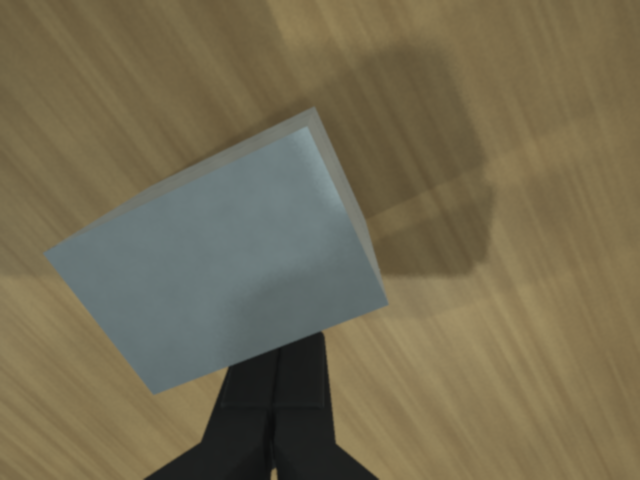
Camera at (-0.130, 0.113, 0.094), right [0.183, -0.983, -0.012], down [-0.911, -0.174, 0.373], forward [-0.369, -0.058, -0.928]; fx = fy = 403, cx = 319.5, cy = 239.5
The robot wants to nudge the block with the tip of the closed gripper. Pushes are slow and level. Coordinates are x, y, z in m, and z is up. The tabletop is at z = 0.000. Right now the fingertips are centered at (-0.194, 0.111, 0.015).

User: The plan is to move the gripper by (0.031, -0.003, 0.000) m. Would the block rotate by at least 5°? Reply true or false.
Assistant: true
